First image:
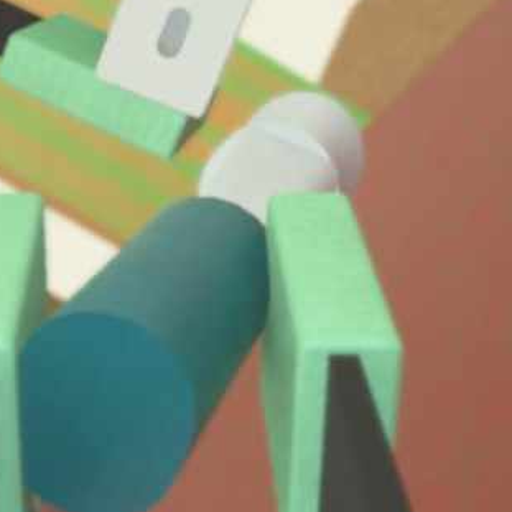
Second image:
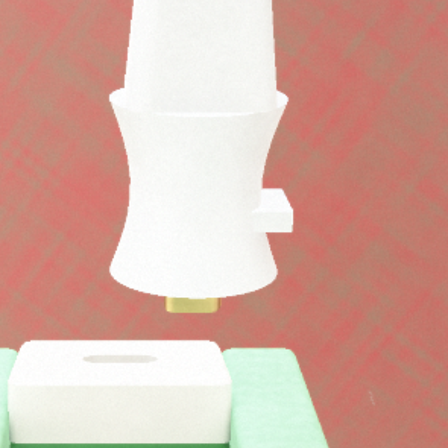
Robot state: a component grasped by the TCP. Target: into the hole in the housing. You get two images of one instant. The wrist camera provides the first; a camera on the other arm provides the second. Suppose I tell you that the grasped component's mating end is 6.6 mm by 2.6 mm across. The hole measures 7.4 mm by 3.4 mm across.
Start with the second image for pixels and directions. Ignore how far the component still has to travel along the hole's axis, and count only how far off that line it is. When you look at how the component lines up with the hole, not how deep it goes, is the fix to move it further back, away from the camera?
No
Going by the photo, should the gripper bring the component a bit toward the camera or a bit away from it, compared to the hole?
A bit toward the camera, 23.4 mm.
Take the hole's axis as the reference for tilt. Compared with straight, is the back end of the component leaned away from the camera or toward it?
Toward the camera
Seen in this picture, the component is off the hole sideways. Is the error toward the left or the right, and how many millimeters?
Toward the right, 7.6 mm
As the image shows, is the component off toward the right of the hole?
Yes
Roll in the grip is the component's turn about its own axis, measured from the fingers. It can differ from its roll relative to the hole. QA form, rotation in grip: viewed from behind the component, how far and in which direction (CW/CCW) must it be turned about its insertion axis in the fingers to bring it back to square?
21.2° CCW
